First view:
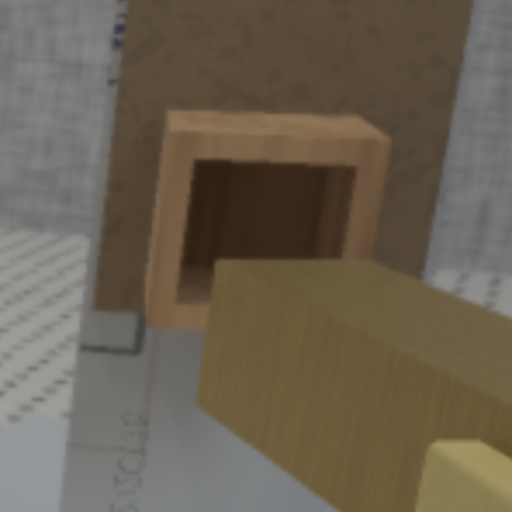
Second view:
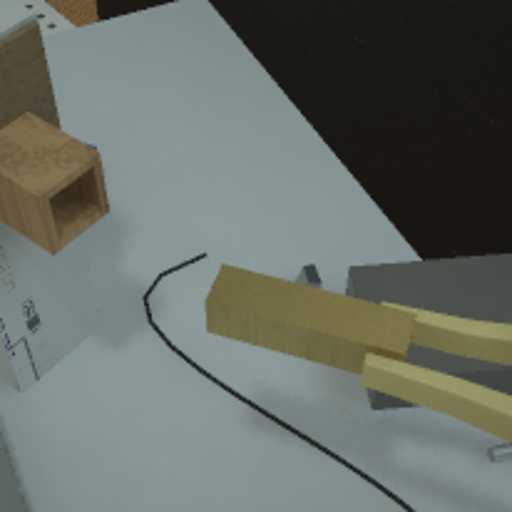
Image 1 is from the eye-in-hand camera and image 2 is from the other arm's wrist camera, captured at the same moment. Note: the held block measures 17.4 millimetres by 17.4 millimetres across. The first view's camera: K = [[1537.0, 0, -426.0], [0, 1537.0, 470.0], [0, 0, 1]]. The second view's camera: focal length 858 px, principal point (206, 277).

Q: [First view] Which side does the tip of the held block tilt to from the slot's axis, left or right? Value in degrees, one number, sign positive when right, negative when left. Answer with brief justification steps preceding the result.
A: Tip at (279, 332)
30 mm back along its center line: (415, 408)
If it were straight, that would be at (302, 396)
The difference has a component of 117.1 px right
At about 11.25 px/mm, that's 117.1 / 11.25 = 10.4 mm
Its tail end leans asin(10.4 / 30) = 20° that way, so its tip points left
Answer: -20

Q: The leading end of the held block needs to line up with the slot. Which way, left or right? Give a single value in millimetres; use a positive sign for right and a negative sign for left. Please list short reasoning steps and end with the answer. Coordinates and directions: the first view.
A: Tip at (279, 332), slot at (263, 237)
Gap along the axis ≈ 72.0 mm
Pushed straight in, it lands at (244, 236)
Its miss has a component of 18.7 px left
Scale that way ≈ 6.85 px/mm
Offset = 18.7 / 6.85 = 2.7 mm
Answer: 2.7

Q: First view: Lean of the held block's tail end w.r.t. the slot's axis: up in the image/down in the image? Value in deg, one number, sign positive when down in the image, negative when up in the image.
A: 1

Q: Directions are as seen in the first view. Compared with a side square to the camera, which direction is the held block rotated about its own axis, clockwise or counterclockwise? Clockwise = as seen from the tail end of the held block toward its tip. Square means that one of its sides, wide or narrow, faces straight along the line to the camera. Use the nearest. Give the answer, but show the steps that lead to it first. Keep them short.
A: Across its tip, its midline runs from (267, 404) to (291, 258)
Square to the camera, that would run from (235, 396) to (324, 267)
So it's rolled about 28° counterclockwise
Answer: counterclockwise

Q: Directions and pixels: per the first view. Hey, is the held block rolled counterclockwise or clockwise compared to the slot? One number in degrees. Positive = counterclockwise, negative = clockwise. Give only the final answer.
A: 0
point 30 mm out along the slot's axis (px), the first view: (277, 270)
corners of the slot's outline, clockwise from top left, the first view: (194, 158), (357, 165), (332, 315), (174, 304)
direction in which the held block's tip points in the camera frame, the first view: [-0.01, -0.33, 0.94]
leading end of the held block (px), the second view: (214, 297)
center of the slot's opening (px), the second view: (76, 204)
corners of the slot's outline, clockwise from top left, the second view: (48, 199), (93, 165), (101, 209), (59, 242)
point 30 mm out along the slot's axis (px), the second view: (132, 239)
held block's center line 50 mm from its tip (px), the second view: (354, 335)
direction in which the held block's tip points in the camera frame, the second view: [-0.94, -0.25, 0.24]
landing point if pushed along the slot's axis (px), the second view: (71, 208)

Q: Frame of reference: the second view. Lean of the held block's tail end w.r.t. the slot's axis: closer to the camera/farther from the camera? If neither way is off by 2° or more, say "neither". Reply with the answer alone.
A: farther

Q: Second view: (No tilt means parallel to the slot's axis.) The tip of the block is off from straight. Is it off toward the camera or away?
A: toward
